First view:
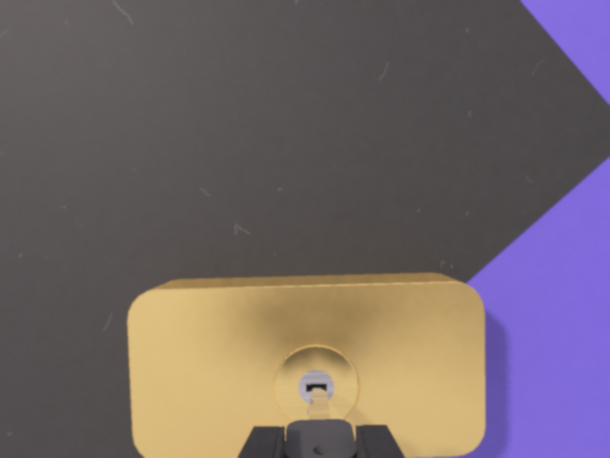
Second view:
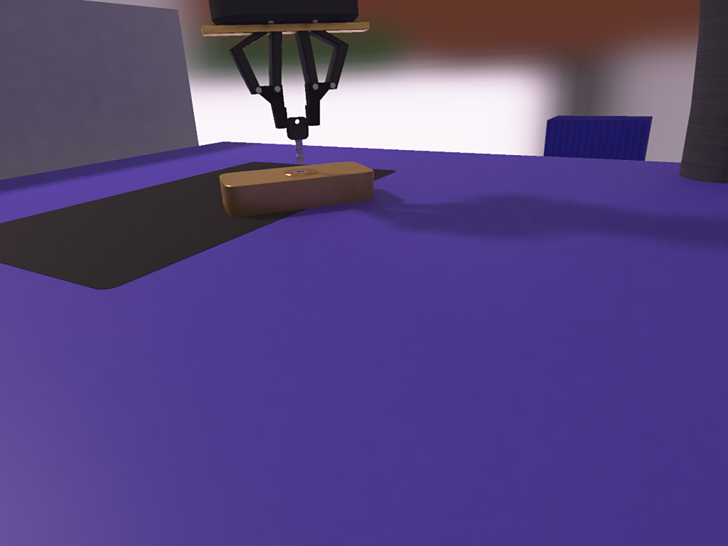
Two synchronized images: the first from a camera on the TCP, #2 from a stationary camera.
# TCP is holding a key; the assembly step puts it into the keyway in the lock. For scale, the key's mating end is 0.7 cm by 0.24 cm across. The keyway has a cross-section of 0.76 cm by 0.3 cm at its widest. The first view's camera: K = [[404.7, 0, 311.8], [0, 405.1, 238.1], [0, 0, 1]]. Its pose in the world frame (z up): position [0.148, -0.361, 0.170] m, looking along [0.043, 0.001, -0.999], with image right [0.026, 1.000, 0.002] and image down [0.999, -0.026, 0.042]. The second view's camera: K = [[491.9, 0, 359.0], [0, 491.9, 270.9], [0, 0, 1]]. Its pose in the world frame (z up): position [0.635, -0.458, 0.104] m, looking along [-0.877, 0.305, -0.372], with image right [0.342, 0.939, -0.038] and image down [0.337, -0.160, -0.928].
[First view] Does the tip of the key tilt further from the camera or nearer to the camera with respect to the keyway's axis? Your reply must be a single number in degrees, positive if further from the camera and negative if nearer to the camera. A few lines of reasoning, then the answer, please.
Tip at (316, 391)
30 mm back along its center line: (319, 442)
If it were straight, that would be at (317, 438)
The difference has a component of 4.9 px further from the camera
At about 3.62 px/mm, that's 4.9 / 3.62 = 1.4 mm
Its tail end leans asin(1.4 / 30) = 3° that way, so its tip points nearer to the camera
Answer: -3

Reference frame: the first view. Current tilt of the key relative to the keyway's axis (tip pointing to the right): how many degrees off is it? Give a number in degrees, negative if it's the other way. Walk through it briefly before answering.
Tip at (316, 391)
30 mm back along its center line: (319, 442)
If it were straight, that would be at (317, 438)
The difference has a component of 2.0 px to the right
At about 3.69 px/mm, that's 2.0 / 3.69 = 0.5 mm
Its tail end leans asin(0.5 / 30) = 1° that way, so its tip points to the left
Answer: -1

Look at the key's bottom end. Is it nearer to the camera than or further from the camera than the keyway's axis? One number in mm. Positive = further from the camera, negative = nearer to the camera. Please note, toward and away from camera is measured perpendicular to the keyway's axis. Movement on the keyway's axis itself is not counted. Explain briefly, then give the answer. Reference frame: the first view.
The first view: tip at (316, 391), keyway at (316, 387)
The second view: tip at (299, 163), keyway at (300, 171)
Let g be the gap along the axis, d the offset away from the first view's camera, and s the offset to the right in the first view
s ≈ 0.0 mm
In the first view it looks 1.3 mm out along the axis: 0.39 g + 0.92 d = 1.3
In the second view it looks 6.6 mm out along the axis: 0.98 g - 0.17 d + 0.04 s = 6.6
Solving: g = 6.5 mm, d = -1.3 mm
Answer: -1.3

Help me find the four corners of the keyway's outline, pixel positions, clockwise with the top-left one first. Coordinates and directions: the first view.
(305, 383), (326, 383), (326, 391), (305, 391)

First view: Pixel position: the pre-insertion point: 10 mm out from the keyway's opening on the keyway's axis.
(316, 399)

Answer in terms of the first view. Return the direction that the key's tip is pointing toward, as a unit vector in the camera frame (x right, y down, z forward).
[-0.02, -0.09, 1.00]

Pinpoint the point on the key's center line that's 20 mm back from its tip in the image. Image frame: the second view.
(298, 140)

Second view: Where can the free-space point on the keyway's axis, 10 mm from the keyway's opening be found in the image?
(299, 160)

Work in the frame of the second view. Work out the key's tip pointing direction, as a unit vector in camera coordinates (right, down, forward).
[0.01, 0.91, 0.40]

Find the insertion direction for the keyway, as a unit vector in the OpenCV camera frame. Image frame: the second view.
[0.04, 0.93, 0.37]

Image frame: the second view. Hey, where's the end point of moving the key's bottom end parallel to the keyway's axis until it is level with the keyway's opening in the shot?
(300, 171)

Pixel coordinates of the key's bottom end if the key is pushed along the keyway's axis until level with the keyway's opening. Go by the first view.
(316, 384)
